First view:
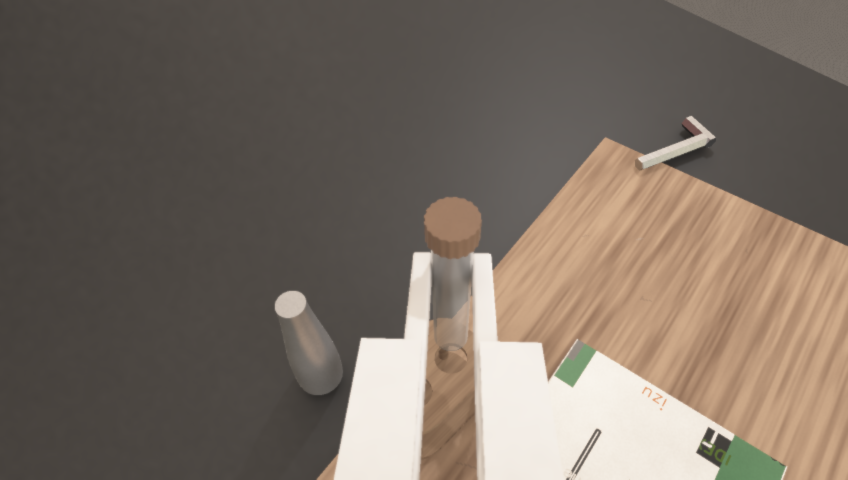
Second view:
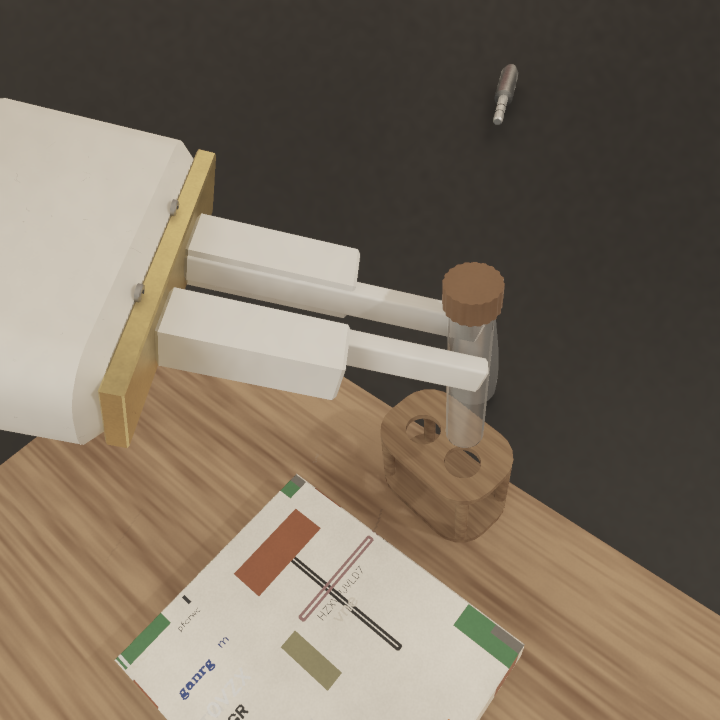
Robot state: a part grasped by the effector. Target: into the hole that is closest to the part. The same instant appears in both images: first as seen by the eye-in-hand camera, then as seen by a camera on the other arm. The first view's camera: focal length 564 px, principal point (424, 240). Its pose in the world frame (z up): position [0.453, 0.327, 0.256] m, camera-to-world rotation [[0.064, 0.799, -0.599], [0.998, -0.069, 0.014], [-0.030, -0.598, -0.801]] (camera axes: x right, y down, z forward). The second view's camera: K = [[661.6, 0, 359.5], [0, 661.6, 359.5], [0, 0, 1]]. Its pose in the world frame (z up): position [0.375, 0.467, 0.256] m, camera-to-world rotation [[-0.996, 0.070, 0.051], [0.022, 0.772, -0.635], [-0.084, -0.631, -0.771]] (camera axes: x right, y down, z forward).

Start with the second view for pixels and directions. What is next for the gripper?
It's lined up and straight, so guide it straight in.
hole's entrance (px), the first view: (450, 358)
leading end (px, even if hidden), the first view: (450, 336)
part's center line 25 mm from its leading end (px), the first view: (451, 304)
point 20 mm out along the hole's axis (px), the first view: (451, 336)
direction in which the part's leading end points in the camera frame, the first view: [0.03, 0.59, 0.80]
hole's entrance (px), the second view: (462, 461)
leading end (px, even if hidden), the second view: (464, 433)
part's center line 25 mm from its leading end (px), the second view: (466, 391)
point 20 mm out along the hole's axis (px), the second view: (464, 433)
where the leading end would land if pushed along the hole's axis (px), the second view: (462, 461)
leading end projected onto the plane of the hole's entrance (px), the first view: (450, 358)
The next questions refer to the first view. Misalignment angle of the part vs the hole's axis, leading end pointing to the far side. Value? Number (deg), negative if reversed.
0
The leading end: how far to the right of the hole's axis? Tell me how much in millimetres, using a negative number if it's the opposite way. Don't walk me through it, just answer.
-0.2
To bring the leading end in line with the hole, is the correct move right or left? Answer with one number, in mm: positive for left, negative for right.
-0.2
